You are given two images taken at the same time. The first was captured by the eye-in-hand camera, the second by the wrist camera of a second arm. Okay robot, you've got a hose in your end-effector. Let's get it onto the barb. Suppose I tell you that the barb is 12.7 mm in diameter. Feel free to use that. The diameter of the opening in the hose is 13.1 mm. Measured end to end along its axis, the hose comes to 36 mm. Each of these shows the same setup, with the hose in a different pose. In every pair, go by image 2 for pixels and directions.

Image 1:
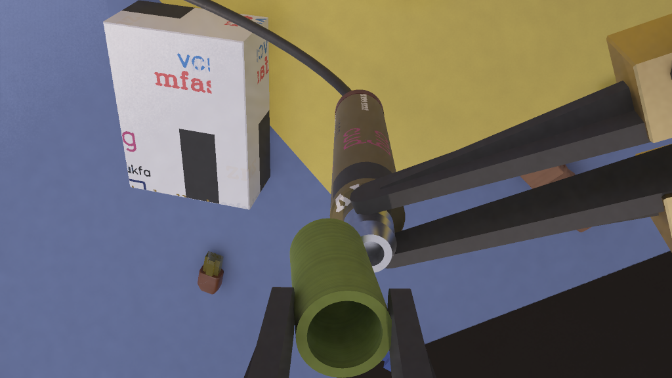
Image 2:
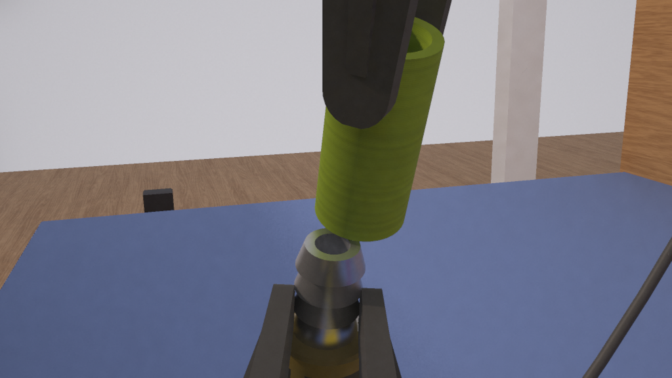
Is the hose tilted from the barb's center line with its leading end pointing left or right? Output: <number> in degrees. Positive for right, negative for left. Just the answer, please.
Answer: -1.9

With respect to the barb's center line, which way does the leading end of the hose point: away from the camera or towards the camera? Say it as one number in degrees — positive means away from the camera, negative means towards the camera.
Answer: 7.5
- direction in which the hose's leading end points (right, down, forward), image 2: [-0.10, 0.78, 0.62]

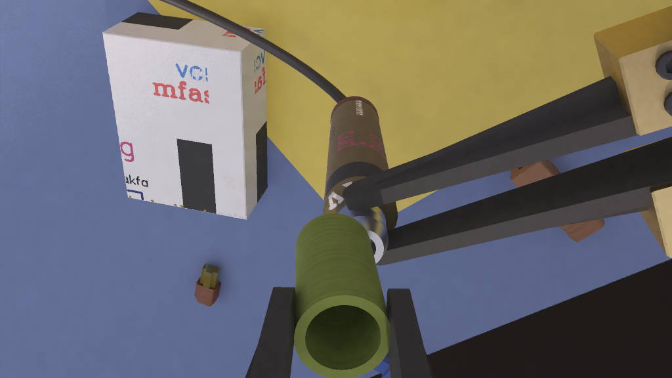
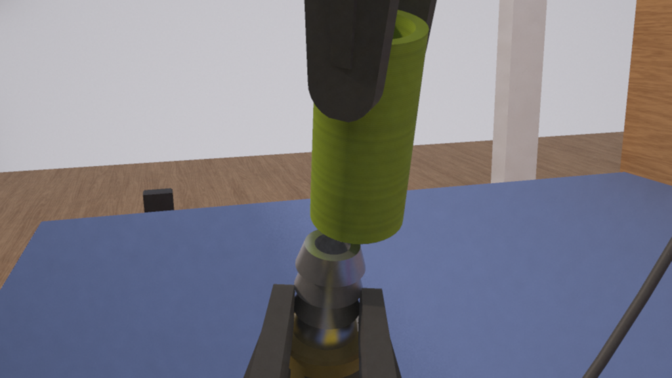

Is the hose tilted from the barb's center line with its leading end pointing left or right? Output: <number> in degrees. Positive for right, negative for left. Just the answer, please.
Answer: 1.6

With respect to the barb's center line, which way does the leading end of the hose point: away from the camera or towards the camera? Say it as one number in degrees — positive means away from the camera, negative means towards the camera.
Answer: 3.3
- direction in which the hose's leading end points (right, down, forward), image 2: [-0.05, 0.83, 0.56]

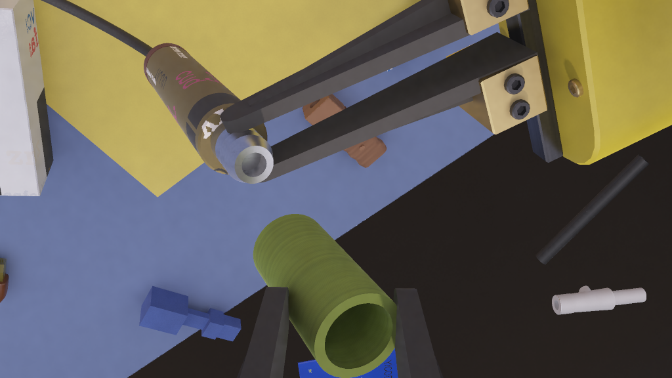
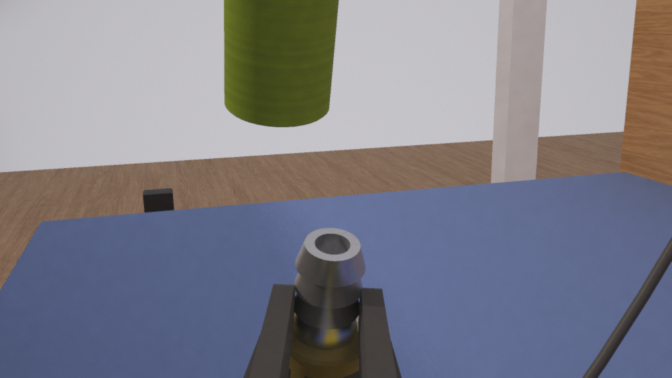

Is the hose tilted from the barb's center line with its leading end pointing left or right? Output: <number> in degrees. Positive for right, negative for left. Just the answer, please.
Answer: -0.4

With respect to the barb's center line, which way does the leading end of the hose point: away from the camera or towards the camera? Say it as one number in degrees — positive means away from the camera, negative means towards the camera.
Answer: 0.6
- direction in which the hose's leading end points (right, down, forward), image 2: [-0.09, 0.85, 0.52]

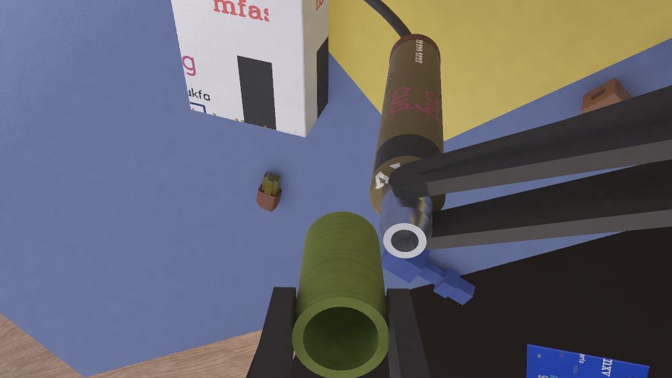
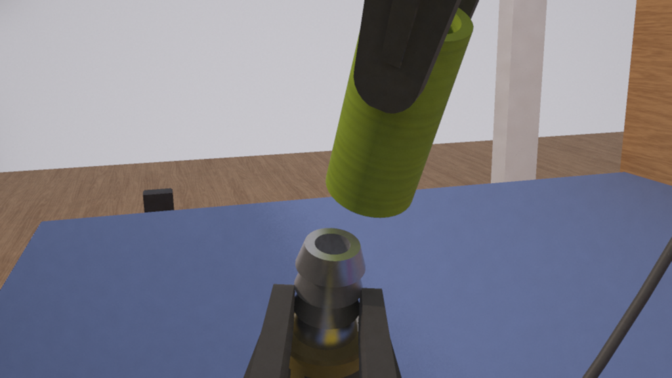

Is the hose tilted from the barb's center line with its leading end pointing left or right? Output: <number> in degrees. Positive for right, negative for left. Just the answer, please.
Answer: -6.9

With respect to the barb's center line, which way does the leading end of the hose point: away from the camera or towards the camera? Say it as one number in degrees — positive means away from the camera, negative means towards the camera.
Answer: 9.2
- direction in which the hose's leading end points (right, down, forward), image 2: [-0.18, 0.75, 0.64]

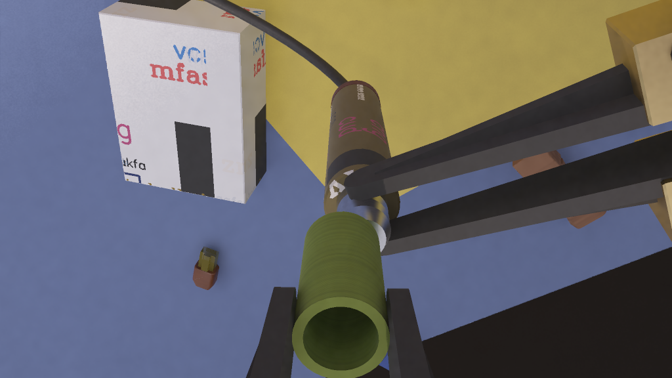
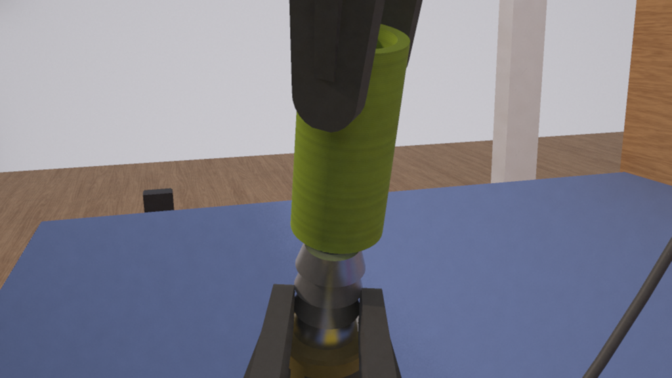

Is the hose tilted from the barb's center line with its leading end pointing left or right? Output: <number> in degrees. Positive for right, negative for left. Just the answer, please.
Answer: 0.0

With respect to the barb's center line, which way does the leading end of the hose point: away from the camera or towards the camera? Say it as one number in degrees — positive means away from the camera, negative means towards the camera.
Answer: 0.0
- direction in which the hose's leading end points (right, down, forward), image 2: [-0.08, 0.86, 0.51]
